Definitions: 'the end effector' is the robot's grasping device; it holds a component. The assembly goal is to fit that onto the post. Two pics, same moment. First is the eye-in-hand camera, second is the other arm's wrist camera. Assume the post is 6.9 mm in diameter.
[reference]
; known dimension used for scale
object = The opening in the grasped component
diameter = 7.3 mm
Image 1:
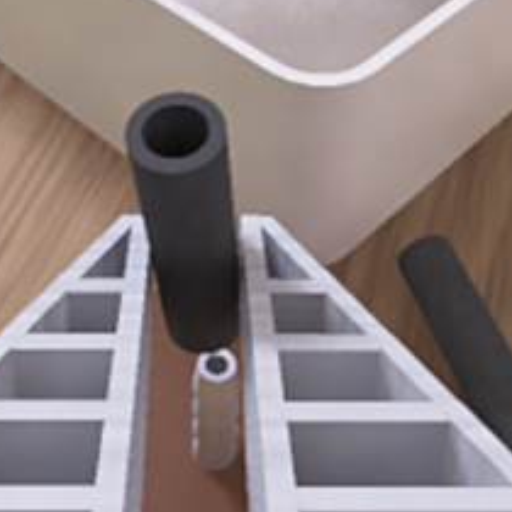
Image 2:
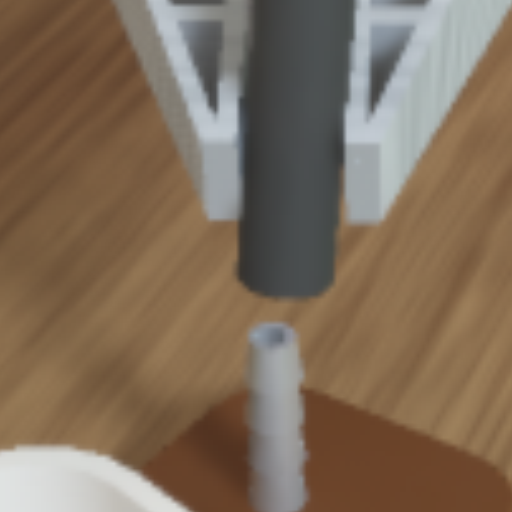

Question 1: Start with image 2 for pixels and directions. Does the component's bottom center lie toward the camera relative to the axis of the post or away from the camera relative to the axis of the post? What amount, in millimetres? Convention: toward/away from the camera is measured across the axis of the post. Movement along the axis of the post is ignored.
Toward, 2 mm

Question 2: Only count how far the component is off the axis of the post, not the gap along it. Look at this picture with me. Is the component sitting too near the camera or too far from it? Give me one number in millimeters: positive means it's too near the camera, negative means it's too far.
+2 mm

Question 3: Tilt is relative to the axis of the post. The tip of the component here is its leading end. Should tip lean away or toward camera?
away

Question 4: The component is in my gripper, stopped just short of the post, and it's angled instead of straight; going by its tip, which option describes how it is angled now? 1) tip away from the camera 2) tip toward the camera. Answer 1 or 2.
2

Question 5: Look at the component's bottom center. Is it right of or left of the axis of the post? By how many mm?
Right, 2 mm

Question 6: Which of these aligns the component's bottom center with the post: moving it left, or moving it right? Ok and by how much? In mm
Left, 2 mm
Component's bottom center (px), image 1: (204, 319)
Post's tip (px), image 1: (216, 364)
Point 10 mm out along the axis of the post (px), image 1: (218, 322)
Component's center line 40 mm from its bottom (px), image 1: (177, 143)
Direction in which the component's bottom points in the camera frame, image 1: [0.08, 0.64, 0.76]
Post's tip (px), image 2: (271, 335)
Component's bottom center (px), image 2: (285, 279)
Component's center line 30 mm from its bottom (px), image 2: (303, 19)
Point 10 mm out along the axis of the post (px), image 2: (269, 261)
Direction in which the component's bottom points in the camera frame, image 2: [-0.10, 0.90, 0.42]
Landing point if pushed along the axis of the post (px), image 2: (287, 343)
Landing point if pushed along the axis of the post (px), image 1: (204, 355)

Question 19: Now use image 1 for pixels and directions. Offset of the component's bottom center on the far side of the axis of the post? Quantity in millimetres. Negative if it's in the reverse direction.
1

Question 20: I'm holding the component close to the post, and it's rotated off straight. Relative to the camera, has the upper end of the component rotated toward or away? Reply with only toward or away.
toward

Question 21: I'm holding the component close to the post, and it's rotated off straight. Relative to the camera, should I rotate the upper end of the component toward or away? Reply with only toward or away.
away
